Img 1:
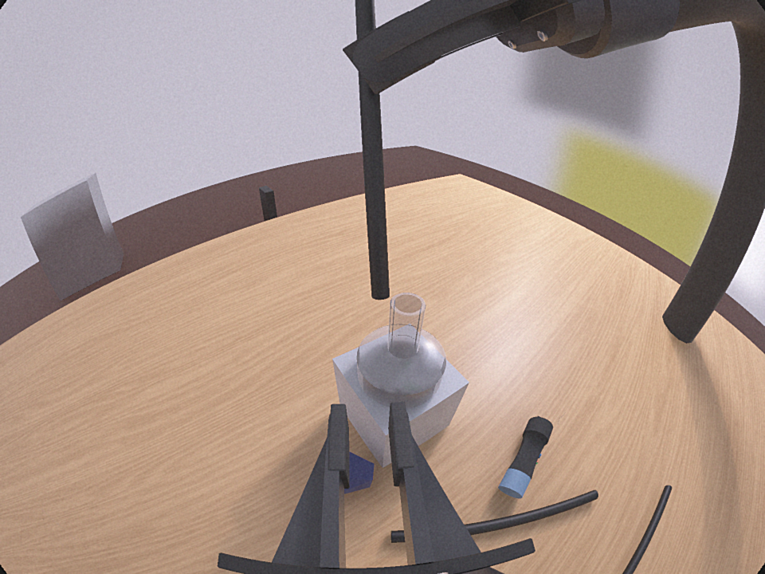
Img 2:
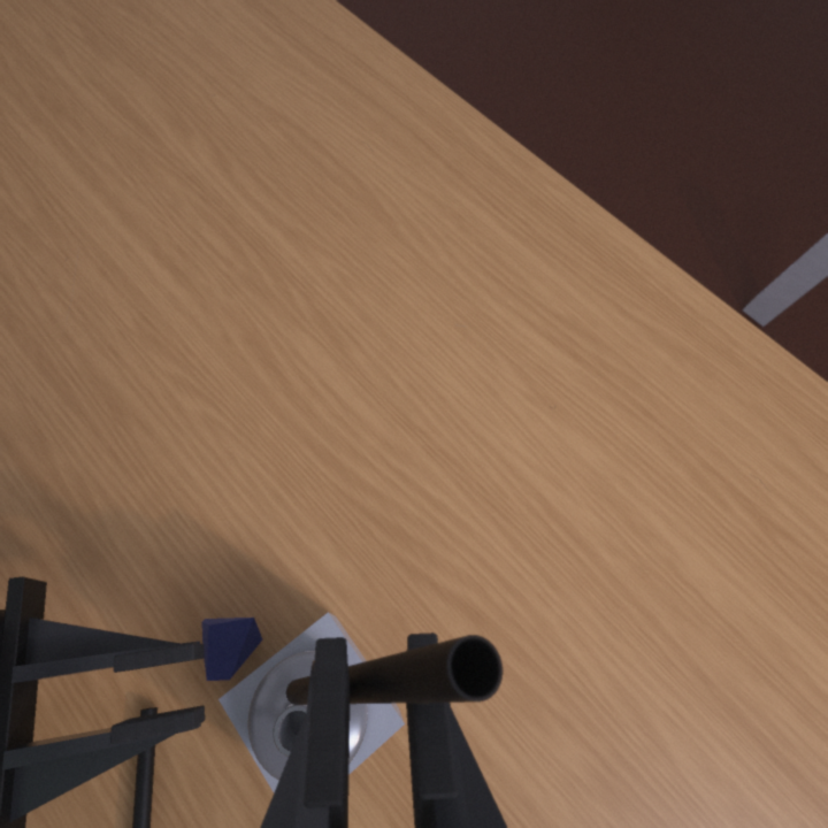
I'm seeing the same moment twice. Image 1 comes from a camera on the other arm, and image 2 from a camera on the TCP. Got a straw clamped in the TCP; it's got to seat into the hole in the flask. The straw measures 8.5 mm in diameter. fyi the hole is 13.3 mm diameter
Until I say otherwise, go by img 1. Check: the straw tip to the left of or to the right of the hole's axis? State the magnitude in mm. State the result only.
13.0 mm left

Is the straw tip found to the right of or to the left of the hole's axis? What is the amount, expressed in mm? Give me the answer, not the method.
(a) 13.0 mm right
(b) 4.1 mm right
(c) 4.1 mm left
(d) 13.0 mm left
d

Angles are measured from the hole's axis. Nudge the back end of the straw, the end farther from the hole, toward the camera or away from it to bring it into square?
Toward the camera

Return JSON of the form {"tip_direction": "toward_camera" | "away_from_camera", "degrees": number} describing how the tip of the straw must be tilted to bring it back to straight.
{"tip_direction": "away_from_camera", "degrees": 16}

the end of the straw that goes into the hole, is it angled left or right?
right
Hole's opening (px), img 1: (408, 303)
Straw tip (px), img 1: (380, 296)
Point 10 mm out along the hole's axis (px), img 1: (409, 286)
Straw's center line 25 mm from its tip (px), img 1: (377, 243)
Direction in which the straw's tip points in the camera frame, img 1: [0.05, 0.93, 0.37]
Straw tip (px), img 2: (297, 691)
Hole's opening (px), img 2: (296, 731)
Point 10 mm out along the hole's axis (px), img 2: (292, 735)
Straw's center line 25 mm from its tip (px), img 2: (309, 690)
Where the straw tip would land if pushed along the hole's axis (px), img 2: (298, 691)
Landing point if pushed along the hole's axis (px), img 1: (380, 301)

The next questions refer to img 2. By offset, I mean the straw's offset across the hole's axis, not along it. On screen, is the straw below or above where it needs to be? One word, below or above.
above

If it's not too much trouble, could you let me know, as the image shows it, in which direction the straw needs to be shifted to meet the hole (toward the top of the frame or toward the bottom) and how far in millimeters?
Toward the bottom of the frame, 13.0 mm
